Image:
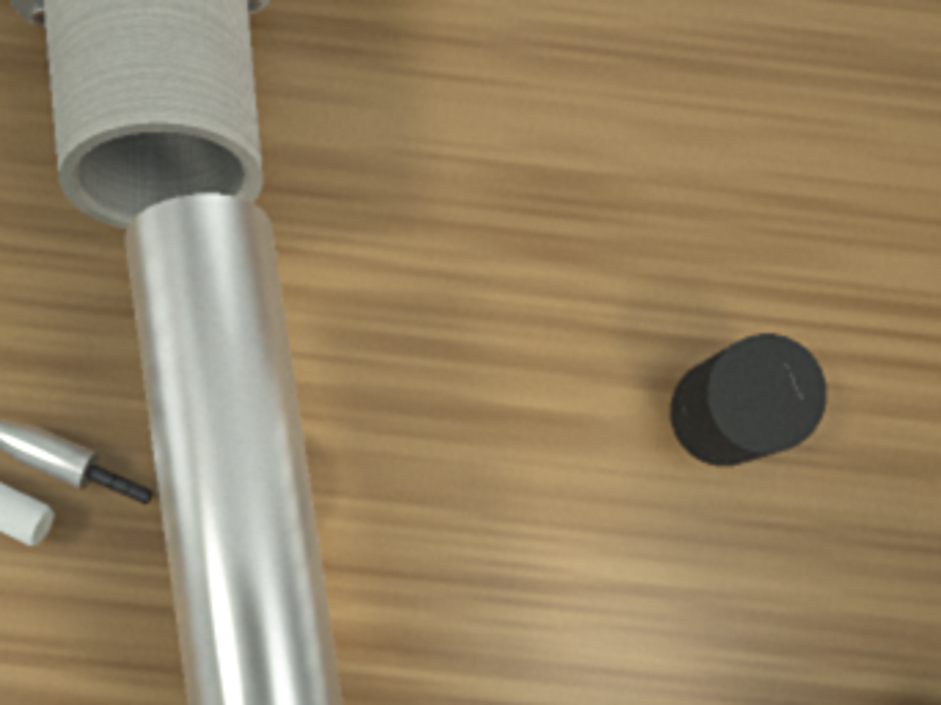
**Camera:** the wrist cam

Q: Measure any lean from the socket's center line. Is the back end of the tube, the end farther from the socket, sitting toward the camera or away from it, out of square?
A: Toward the camera

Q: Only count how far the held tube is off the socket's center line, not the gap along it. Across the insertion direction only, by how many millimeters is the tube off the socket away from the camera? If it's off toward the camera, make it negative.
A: -9 mm

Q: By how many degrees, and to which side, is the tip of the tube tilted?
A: 3° to the left

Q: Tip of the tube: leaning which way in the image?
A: Left

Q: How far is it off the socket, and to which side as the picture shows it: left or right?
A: 5 mm to the right

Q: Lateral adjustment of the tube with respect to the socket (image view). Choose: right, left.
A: Left

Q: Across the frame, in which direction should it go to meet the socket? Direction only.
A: left
